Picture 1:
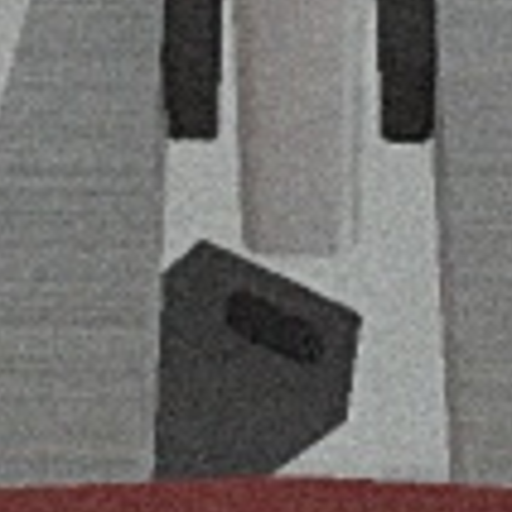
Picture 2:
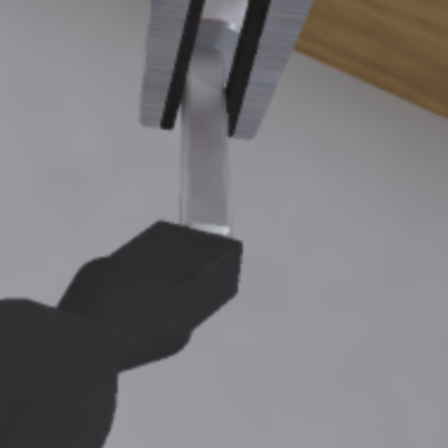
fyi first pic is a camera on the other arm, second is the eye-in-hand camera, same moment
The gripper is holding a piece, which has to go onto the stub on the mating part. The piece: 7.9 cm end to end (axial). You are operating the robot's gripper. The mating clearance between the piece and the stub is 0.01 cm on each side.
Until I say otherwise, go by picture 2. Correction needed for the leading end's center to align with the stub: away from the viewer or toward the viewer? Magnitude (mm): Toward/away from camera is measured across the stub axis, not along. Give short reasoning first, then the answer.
Picture 2: leading end at [198, 256], stub at [206, 236]
Picture 1: leading end at [274, 328], stub at [300, 239]
Let g be the gap along the axis, d the offset away from picture 2's camera, and s the offset to the right in picture 2
s ≈ -0.9 mm
In picture 2 it looks 2.1 mm out along the axis: 0.54 g + 0.84 d = 2.1
In picture 1 it looks 4.4 mm out along the axis: 0.46 g - 0.86 d + 0.23 s = 4.4
Solving: g = 6.7 mm, d = -1.8 mm
So: away, 1.8 mm
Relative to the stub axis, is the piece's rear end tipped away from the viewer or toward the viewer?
toward
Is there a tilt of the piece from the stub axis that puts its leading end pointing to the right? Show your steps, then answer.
Leading end at [198, 256]
30 mm back along its center line: [37, 379]
If it were straight, that would be at [200, 438]
The difference has a component of 162.7 px to the left
At about 11.12 px/mm, that's 162.7 / 11.12 = 14.6 mm
Its rear end leans asin(14.6 / 30) = 29° that way, so its leading end points to the right
So: yes
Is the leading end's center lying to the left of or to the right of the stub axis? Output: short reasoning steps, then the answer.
Leading end at [198, 256], stub at [206, 236]
Gap along the axis ≈ 6.7 mm
Pushed straight on, it lands at [197, 223]
Its miss has a component of 8.4 px to the left
Scale that way ≈ 9.44 px/mm
Offset = 8.4 / 9.44 = 0.9 mm
So: left
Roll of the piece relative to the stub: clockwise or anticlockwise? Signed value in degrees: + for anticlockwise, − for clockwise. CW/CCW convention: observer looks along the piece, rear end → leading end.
10
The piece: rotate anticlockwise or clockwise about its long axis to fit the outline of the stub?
clockwise
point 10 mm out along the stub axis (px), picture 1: [300, 330]
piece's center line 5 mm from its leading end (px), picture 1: [226, 366]
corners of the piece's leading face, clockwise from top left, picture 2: [158, 217], [245, 240], [238, 296], [154, 271]
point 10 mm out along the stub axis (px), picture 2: [207, 287]
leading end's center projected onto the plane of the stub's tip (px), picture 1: [273, 267]
